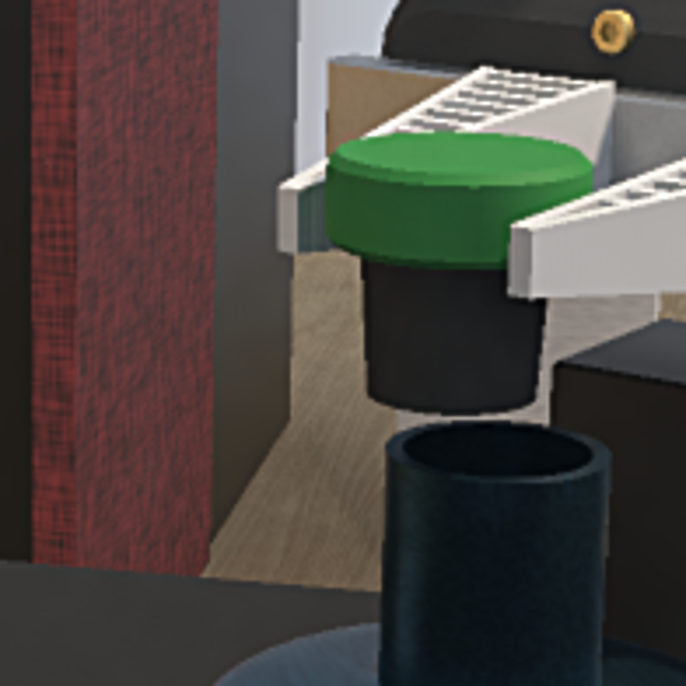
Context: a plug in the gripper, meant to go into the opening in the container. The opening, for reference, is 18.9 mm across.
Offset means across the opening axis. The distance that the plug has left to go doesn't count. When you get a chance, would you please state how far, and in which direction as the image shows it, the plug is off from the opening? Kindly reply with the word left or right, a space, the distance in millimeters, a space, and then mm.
left 4.8 mm
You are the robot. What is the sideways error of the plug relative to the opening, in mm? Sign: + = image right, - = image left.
-4.8 mm
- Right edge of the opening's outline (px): [594, 454]
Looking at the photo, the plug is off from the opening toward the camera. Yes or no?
No
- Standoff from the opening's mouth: 4.4 mm
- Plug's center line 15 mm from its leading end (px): [456, 247]
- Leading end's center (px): [451, 393]
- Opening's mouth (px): [497, 450]
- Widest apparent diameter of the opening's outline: 191 px
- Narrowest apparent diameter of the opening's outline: 53 px
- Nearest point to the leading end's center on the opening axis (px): [499, 407]
